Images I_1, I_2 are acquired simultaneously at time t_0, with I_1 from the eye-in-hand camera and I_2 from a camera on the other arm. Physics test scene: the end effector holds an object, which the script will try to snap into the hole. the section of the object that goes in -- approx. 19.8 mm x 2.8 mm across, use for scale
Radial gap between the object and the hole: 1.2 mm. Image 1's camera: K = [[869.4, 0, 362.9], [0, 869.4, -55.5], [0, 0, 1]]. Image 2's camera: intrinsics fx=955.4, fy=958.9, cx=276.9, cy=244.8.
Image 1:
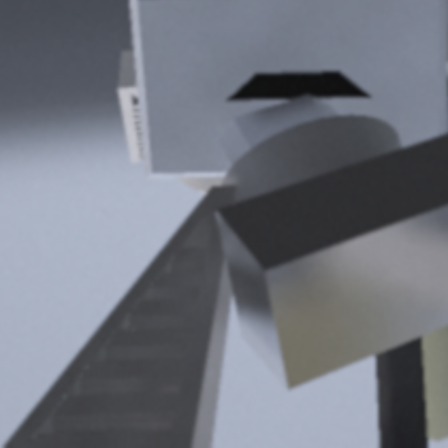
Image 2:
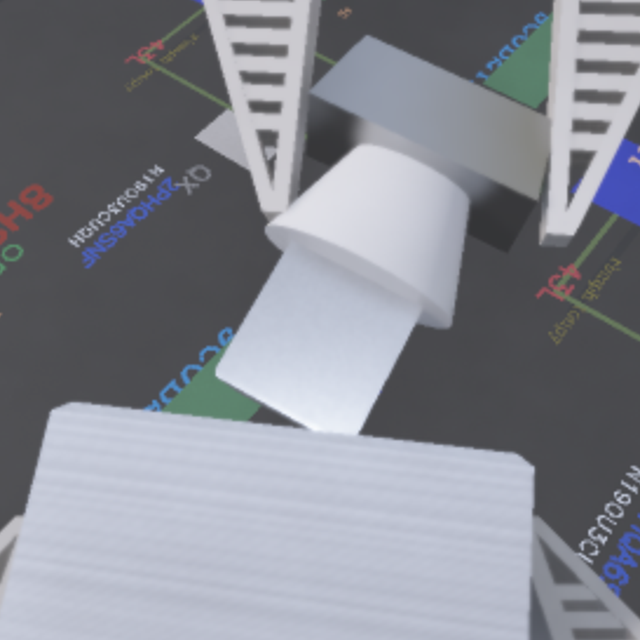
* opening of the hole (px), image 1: (298, 85)
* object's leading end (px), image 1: (273, 113)
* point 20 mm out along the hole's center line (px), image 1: (290, 136)
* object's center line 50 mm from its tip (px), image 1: (391, 282)
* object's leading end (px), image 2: (280, 413)
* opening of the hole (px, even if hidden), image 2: (308, 461)
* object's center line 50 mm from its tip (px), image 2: (447, 111)
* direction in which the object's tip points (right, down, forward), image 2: [-0.49, 0.81, -0.32]
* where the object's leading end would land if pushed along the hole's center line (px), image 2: (274, 452)
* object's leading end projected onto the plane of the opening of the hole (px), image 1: (275, 101)
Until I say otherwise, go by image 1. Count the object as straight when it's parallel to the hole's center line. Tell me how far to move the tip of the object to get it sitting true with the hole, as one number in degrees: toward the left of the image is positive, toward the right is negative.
-21°
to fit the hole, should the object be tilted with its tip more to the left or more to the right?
right
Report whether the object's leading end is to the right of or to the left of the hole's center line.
left
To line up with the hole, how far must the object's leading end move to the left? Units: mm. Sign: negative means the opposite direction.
-3
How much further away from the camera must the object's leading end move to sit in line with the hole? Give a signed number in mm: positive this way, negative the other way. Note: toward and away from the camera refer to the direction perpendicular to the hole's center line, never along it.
-4
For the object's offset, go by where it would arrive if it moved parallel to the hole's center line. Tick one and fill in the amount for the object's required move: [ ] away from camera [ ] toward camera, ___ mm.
Toward camera, 4 mm
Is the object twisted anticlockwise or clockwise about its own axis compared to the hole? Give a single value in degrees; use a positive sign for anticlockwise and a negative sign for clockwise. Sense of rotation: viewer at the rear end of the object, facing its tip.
+7
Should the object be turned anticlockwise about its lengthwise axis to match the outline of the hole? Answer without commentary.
no
